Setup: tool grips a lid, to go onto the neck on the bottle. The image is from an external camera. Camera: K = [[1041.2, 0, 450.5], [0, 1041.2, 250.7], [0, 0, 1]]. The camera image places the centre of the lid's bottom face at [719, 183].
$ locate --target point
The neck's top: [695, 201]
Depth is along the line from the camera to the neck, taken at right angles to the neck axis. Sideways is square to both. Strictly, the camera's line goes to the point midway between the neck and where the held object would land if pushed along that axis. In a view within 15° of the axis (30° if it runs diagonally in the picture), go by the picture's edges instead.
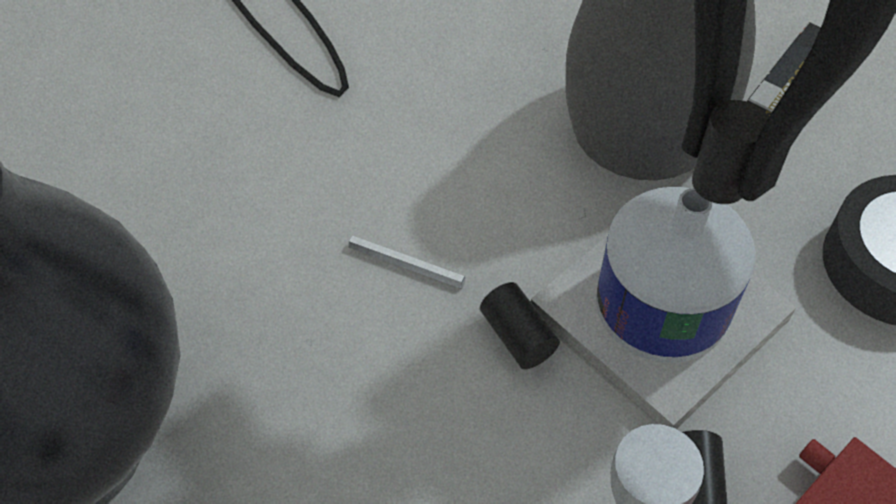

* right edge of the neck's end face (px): [712, 206]
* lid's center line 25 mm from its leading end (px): [739, 123]
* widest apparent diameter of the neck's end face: 34 px
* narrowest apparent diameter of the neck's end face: 26 px
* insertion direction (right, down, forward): [0.01, 0.56, 0.83]
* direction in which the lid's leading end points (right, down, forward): [-0.01, 0.60, 0.80]
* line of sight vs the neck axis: 38.4°
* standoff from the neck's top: 9.7 mm
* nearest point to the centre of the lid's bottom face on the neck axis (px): [702, 181]
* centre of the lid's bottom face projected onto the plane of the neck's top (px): [712, 203]
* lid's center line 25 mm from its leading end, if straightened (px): [738, 127]
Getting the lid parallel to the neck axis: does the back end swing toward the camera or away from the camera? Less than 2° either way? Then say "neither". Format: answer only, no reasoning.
toward
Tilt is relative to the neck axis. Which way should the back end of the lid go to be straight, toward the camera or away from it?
Toward the camera, by 3.2°.
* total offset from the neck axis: 5.0 mm
